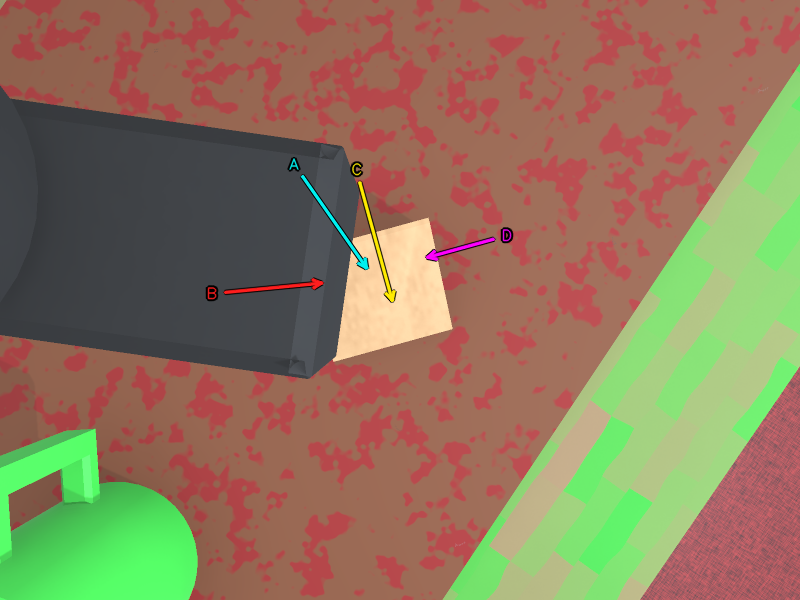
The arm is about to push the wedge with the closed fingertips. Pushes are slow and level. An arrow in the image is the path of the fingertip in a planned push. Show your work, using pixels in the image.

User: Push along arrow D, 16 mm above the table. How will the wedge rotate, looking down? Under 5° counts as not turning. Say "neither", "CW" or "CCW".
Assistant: Center of mass: [374, 280]
Path: [493, 239] to [427, 257]
Looking along the push, its line passes 3 mm right of the center of mass.
That leaves almost no lever to turn it.
Answer: neither
